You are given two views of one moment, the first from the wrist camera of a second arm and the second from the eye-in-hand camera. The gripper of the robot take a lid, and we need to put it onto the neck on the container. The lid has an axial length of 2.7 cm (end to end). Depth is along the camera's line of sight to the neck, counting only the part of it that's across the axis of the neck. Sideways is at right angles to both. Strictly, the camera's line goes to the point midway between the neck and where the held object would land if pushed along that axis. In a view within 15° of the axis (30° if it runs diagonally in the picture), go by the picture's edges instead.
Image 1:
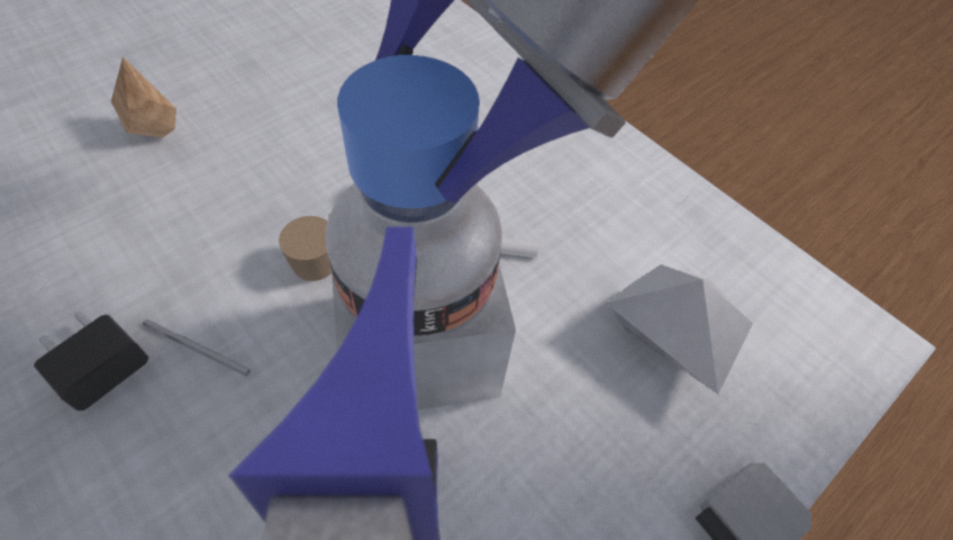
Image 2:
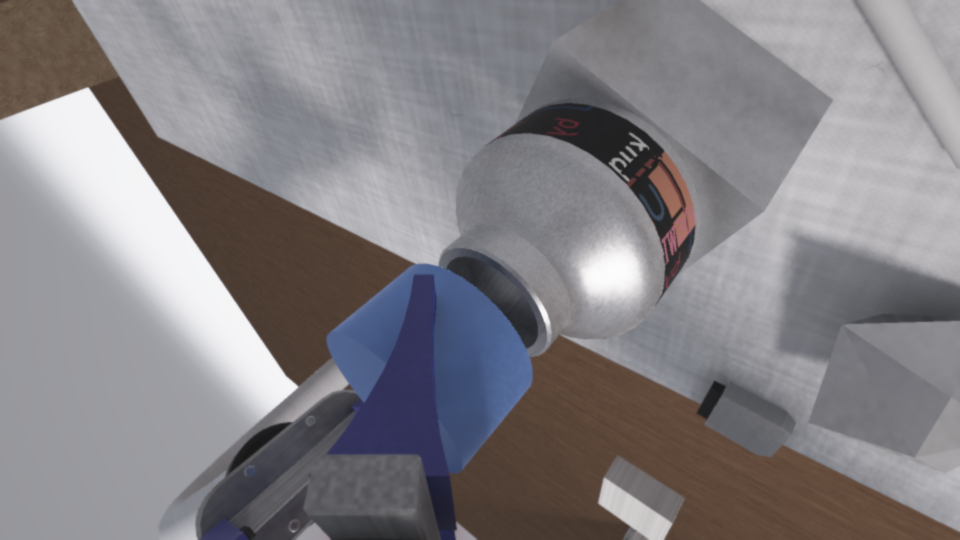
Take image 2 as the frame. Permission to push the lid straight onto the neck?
Yes. It's lined up and straight, so slide it straight on.

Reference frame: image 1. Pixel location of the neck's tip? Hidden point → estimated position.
x=412, y=182

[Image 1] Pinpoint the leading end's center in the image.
x=412, y=160

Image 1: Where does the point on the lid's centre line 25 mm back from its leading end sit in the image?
x=409, y=104

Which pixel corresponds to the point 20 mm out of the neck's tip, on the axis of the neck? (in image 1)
x=410, y=142

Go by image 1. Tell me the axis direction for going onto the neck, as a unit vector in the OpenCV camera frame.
[-0.05, 0.57, 0.82]

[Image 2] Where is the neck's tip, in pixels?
x=489, y=304

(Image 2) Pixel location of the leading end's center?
x=464, y=331

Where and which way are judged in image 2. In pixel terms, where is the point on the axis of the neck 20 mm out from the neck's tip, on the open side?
x=441, y=352

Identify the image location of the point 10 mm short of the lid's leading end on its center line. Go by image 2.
x=439, y=356

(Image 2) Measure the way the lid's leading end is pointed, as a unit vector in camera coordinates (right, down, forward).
[0.63, -0.58, 0.51]

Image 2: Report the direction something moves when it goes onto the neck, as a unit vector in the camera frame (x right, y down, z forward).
[0.63, -0.58, 0.52]

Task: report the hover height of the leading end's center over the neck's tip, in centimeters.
1.13 cm

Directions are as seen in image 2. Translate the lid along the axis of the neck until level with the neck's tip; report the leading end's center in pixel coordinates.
x=490, y=305

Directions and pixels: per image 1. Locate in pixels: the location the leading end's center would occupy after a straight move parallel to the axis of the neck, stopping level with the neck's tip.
x=413, y=181
